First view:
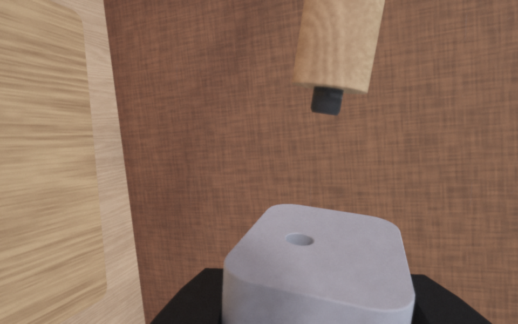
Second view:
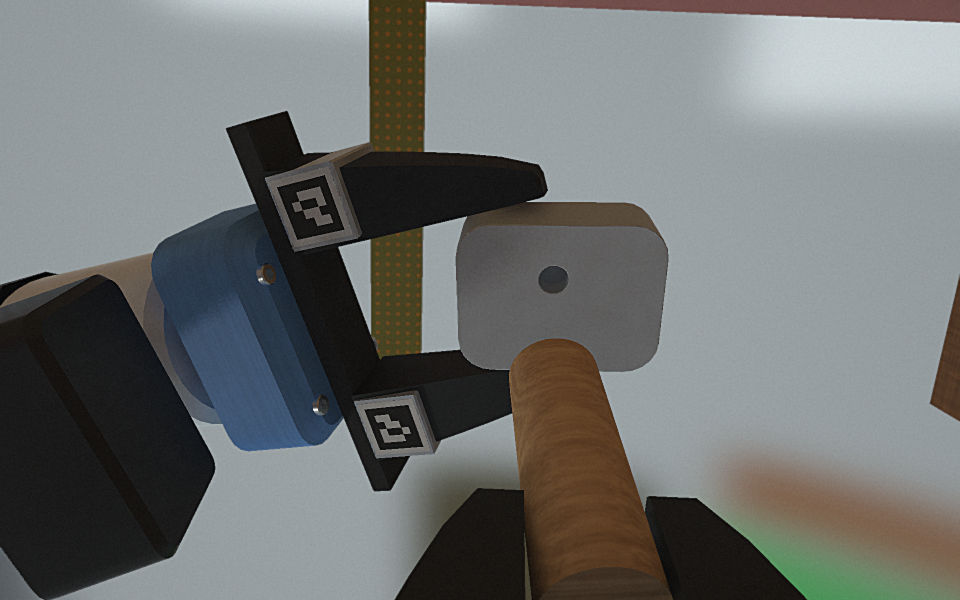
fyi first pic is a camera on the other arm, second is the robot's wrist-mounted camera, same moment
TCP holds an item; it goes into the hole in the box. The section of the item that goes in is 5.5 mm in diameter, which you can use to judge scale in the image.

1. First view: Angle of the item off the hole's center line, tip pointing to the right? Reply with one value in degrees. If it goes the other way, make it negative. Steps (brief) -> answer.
Tip at (324,113)
10 mm back along its center line: (333,59)
If it were straight, that would be at (329,58)
The difference has a component of 4.1 px to the right
At about 5.53 px/mm, that's 4.1 / 5.53 = 0.7 mm
Its back end leans asin(0.7 / 10) = 4° that way, so its tip points to the left
=> -4
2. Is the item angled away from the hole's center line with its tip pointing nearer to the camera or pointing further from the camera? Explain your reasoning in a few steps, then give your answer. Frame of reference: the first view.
If it were straight, the item would be seen about 87° from end-on
It's seen about 91° from end-on
Its back end leans 91 - 87 = 4° further from the camera, so its tip points nearer to the camera
=> nearer
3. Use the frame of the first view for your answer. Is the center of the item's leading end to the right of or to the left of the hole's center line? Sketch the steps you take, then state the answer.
Tip at (324,113), hole at (299,238)
Gap along the axis ≈ 26.8 mm
Pushed straight in, it lands at (311,244)
Its miss has a component of 12.5 px to the right
Scale that way ≈ 4.84 px/mm
Offset = 12.5 / 4.84 = 2.6 mm
=> right
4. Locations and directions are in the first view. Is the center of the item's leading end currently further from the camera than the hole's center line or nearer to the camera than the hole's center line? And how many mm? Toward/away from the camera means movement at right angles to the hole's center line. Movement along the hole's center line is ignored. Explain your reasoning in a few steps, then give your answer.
The first view: tip at (324,113), hole at (299,238)
The second view: tip at (549,359), hole at (553,280)
Let g be the gap along the axis, d the offset away from the first view's camera, and s the offset to the right in the first view
s ≈ 2.6 mm
In the first view it looks 23.6 mm out along the axis: 0.91 g + 0.41 d - 0.01 s = 23.6
In the second view it looks -2.1 mm across the axis (right is positive): 1.0 d = -2.1
Solving: g = 26.9 mm, d = -2.1 mm
=> nearer, 2.1 mm
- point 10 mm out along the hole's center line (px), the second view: (556,300)
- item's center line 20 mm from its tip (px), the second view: (567,441)
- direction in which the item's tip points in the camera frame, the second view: [-0.02, -0.47, 0.88]
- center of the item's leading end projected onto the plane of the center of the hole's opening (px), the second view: (544,292)
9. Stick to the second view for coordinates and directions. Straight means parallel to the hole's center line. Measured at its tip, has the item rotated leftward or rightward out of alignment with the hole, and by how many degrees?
Leftward, 4°
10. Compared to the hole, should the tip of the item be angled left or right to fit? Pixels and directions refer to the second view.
Right.
